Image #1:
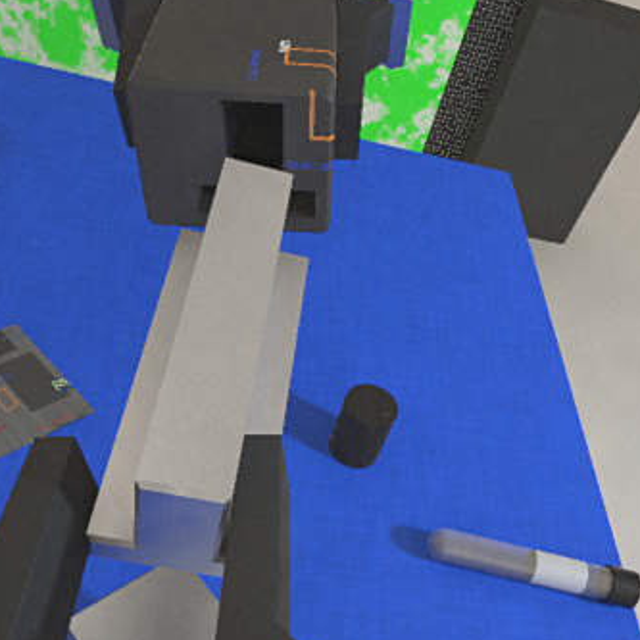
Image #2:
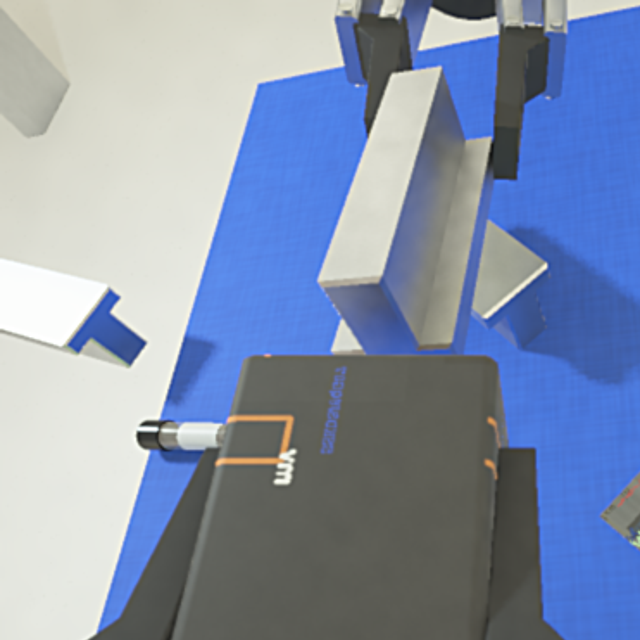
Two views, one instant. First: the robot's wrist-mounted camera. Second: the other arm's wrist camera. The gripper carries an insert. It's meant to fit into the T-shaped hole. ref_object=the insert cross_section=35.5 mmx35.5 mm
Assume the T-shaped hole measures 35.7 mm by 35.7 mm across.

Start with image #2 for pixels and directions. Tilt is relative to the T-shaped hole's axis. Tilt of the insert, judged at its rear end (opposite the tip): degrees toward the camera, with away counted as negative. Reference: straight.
-4.3°

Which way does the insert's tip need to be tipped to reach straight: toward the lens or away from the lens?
Away from the lens, by 4.3°.

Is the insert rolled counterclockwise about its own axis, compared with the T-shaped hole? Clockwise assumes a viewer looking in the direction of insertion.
No

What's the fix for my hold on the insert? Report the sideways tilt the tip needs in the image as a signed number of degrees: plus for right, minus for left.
5.4°

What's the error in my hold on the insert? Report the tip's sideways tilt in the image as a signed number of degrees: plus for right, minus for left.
-5.4°

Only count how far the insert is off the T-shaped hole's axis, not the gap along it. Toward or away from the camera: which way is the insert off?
Away from the camera

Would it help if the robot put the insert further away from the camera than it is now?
No

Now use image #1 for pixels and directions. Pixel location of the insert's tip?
[250, 217]

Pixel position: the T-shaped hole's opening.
[253, 162]

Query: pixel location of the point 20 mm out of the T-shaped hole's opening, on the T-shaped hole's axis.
[247, 201]

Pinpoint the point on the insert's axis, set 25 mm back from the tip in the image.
[235, 283]

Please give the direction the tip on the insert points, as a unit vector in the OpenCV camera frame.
[0.07, -0.80, 0.59]

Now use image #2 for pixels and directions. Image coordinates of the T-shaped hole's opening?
[367, 399]

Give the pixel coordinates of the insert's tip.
[377, 329]

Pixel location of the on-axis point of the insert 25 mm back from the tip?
[395, 262]

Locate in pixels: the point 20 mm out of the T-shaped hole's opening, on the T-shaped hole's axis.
[377, 331]

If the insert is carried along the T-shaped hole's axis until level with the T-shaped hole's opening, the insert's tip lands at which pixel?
[366, 405]

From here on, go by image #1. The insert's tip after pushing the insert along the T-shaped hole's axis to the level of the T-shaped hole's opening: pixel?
[257, 171]

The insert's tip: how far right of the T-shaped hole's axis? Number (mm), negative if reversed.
1.6

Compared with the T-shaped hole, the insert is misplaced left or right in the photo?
Right

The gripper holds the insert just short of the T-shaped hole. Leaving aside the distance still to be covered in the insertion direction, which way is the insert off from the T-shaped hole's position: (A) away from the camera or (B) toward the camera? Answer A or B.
A

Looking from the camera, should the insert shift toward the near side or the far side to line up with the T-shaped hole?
Near side
